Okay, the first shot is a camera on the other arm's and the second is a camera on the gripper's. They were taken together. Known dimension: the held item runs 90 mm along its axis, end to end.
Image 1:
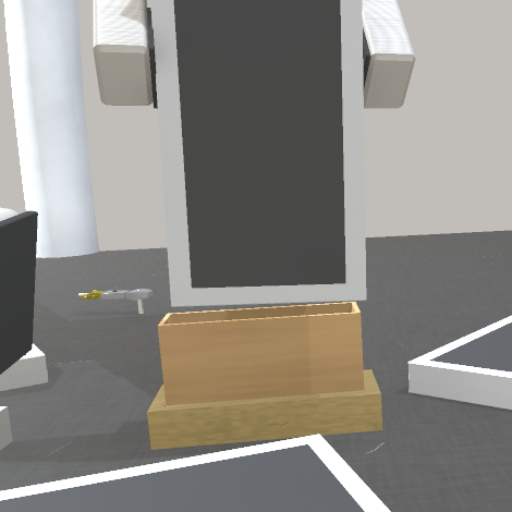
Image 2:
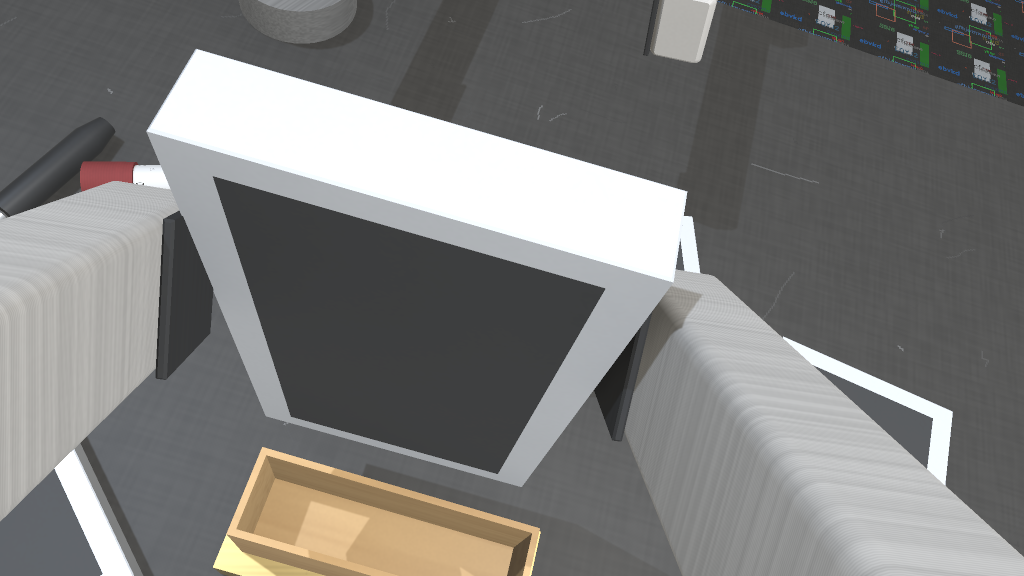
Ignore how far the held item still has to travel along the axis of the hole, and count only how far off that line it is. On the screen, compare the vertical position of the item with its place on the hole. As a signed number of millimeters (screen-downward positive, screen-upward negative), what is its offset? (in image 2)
-19.5 mm
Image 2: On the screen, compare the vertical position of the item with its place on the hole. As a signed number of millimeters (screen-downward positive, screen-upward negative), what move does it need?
+19.5 mm
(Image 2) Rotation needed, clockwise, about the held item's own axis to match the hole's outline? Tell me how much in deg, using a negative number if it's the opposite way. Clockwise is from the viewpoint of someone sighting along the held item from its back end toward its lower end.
0.5
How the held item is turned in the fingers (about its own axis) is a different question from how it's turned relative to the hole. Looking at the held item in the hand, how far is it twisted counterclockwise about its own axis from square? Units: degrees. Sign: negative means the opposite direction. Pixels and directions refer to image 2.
-8.2
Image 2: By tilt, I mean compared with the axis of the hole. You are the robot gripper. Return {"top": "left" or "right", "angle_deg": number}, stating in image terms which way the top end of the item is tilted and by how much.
{"top": "left", "angle_deg": 1.7}
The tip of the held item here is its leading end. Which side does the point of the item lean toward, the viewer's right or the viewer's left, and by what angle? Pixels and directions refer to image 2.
The viewer's right, 1.7°
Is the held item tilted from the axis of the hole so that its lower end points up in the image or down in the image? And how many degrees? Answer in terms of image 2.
0.5° down
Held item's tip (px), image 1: [270, 300]
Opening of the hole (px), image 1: [261, 313]
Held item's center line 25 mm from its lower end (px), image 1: [267, 210]
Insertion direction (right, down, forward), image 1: [0.04, 0.98, 0.21]
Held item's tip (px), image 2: [402, 425]
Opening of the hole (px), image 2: [389, 531]
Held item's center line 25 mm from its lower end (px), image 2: [406, 384]
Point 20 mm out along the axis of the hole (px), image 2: [393, 512]
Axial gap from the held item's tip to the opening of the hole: 7.4 mm
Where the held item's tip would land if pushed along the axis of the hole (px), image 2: [400, 435]
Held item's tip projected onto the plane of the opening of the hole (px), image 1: [272, 325]
